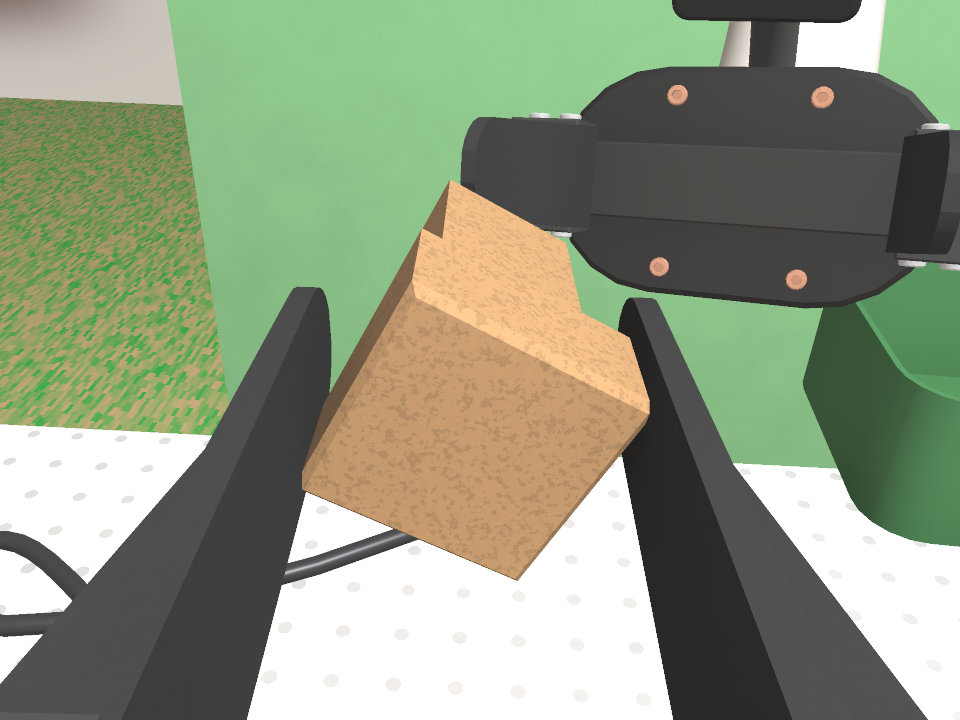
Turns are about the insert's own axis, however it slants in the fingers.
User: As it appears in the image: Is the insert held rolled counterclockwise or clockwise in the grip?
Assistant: clockwise
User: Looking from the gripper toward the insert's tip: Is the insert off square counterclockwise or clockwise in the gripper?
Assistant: clockwise
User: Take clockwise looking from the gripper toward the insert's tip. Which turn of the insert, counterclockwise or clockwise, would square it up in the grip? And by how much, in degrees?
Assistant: 28 degrees counterclockwise
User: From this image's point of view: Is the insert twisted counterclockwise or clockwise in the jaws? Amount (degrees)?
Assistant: 28 degrees clockwise
